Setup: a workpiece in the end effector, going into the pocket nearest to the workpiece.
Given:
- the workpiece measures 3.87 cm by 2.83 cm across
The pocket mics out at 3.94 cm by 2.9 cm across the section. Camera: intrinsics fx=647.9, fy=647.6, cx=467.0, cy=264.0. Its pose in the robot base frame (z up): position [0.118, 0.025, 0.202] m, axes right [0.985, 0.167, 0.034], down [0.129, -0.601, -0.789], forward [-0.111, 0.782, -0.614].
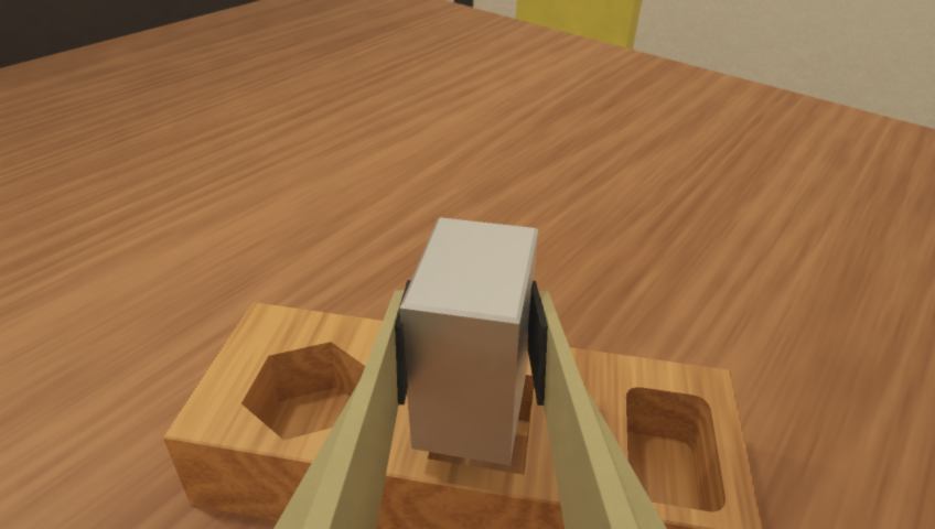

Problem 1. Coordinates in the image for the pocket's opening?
[484, 414]
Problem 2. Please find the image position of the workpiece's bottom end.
[473, 406]
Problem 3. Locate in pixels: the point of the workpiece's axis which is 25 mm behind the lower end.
[473, 347]
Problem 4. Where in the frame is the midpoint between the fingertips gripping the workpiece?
[471, 315]
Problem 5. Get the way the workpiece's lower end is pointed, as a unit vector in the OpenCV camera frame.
[0.00, 0.79, 0.61]
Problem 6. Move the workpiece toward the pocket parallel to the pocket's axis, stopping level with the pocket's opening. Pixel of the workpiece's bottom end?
[472, 425]
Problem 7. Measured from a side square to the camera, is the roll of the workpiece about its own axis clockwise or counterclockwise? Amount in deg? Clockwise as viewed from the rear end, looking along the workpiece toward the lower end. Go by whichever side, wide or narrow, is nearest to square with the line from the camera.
11° clockwise
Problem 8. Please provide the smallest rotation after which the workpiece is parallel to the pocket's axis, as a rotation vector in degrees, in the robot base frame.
[0, 2, 0]
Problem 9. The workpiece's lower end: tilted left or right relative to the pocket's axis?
right
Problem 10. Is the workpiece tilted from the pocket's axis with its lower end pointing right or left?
right
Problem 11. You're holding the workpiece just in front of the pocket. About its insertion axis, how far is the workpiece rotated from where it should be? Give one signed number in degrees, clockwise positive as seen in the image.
+2°
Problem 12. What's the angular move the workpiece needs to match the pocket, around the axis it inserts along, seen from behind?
2 degrees counterclockwise
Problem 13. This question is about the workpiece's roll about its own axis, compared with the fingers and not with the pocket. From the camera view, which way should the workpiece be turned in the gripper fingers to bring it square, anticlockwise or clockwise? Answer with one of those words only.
anticlockwise
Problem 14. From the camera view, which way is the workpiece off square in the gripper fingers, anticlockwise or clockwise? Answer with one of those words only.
clockwise
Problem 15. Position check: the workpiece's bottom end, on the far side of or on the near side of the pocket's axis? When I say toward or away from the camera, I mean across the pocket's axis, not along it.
near side
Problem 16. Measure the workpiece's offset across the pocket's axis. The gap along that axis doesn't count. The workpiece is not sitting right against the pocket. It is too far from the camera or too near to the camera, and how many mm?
Too near to the camera, by 4.7 mm.
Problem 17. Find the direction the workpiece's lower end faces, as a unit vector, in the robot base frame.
[0.04, 0.00, -1.00]
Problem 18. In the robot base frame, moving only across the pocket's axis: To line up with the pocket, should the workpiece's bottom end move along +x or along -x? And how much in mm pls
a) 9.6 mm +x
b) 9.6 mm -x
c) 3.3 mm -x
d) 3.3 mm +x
d
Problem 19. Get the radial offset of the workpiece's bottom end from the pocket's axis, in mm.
6.0
